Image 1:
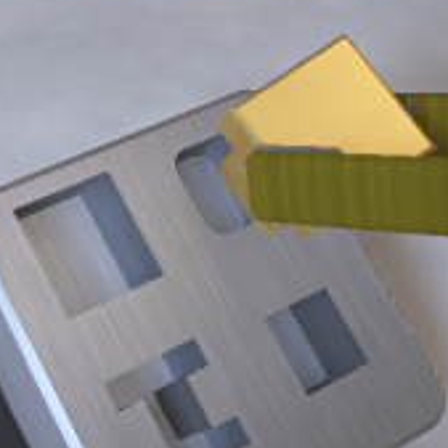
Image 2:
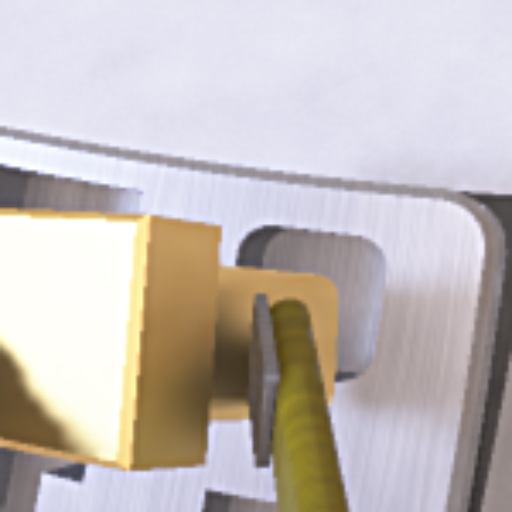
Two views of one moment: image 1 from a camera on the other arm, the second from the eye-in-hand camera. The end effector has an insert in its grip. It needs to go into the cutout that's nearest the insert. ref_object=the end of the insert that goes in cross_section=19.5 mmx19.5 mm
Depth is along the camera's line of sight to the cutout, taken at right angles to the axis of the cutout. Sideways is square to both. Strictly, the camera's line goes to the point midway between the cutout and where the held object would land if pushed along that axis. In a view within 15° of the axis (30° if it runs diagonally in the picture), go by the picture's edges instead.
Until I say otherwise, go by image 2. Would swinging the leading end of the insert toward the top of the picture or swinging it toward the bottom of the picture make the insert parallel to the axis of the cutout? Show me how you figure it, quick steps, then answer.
Leading end at (275, 343)
30 mm back along its center line: (129, 338)
If it were straight, that would be at (210, 355)
The difference has a component of 14.7 px toward the top of the picture
At about 8.36 px/mm, that's 14.7 / 8.36 = 1.8 mm
Its tail end leans asin(1.8 / 30) = 3° that way, so its leading end points toward the bottom of the picture
Answer: Up
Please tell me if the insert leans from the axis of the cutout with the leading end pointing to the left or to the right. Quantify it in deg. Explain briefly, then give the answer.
Leading end at (275, 343)
30 mm back along its center line: (129, 338)
If it were straight, that would be at (210, 355)
The difference has a component of 86.7 px to the left
At about 8.56 px/mm, that's 86.7 / 8.56 = 10.1 mm
Its tail end leans asin(10.1 / 30) = 20° that way, so its leading end points to the right
Answer: 20° right
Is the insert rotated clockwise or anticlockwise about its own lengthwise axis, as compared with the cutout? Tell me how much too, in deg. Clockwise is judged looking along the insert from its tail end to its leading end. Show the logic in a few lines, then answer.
Across its leading end, its midline runs from (271, 407) to (278, 278)
Matched to the cutout, that would run from (264, 406) to (285, 279)
So it's rolled about 7° anticlockwise
Answer: 7° anticlockwise
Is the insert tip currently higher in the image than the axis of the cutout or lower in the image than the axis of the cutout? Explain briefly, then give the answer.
Leading end at (275, 343), cutout at (304, 303)
Gap along the axis ≈ 15.2 mm
Pushed straight in, it lands at (300, 338)
Its miss has a component of 34.9 px toward the bottom of the picture
Scale that way ≈ 6.56 px/mm
Offset = 34.9 / 6.56 = 5.3 mm
Answer: Lower
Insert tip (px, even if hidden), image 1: (273, 179)
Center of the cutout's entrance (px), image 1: (227, 182)
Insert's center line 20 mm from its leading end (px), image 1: (297, 158)
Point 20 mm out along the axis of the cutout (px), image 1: (272, 150)
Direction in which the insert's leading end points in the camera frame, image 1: [0.04, 0.27, 0.96]
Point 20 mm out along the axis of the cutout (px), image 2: (271, 306)
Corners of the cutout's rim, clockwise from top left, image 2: (242, 220), (391, 239), (369, 386), (217, 362)
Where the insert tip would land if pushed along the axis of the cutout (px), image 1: (239, 202)
